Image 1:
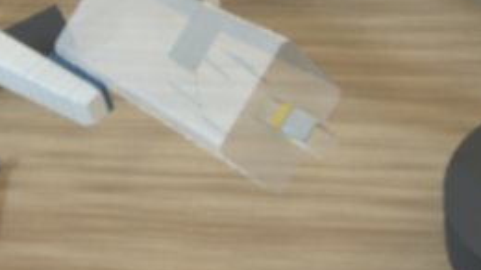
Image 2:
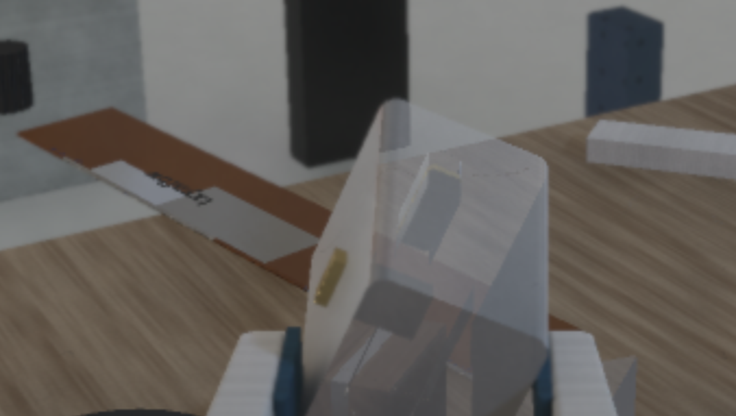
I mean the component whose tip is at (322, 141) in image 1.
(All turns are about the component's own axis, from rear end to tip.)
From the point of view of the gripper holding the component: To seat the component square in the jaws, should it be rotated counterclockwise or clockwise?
Counterclockwise

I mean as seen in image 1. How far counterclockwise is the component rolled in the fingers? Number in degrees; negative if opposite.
24

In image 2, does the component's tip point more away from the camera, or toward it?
Away

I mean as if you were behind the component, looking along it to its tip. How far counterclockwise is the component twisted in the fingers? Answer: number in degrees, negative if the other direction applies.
-24
